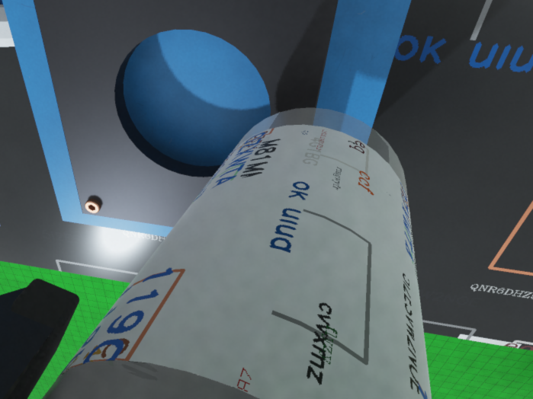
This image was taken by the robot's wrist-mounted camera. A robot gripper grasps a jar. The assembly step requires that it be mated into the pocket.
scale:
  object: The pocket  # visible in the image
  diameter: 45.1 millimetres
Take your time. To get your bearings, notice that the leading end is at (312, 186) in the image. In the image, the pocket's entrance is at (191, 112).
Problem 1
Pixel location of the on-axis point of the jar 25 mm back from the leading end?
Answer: (293, 248)

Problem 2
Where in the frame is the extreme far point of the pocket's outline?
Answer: (183, 174)

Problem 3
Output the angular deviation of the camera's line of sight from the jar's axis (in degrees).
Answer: 32

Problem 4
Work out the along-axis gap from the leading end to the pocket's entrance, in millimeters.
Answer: 14.2

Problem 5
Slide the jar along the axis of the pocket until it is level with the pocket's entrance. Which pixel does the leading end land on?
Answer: (311, 157)

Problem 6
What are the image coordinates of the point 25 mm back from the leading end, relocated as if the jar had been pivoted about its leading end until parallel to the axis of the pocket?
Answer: (314, 258)

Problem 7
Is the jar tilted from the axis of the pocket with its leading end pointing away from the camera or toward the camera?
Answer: away

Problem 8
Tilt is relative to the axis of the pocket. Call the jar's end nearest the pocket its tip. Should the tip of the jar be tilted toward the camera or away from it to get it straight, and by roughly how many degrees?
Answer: Toward the camera, 3°

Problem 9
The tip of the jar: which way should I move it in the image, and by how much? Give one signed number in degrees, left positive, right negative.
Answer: 11°

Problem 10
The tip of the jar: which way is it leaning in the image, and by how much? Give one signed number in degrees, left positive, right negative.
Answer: -11°

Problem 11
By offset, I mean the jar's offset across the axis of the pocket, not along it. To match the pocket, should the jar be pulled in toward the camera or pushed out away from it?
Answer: Pulled in

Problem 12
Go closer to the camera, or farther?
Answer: Closer.
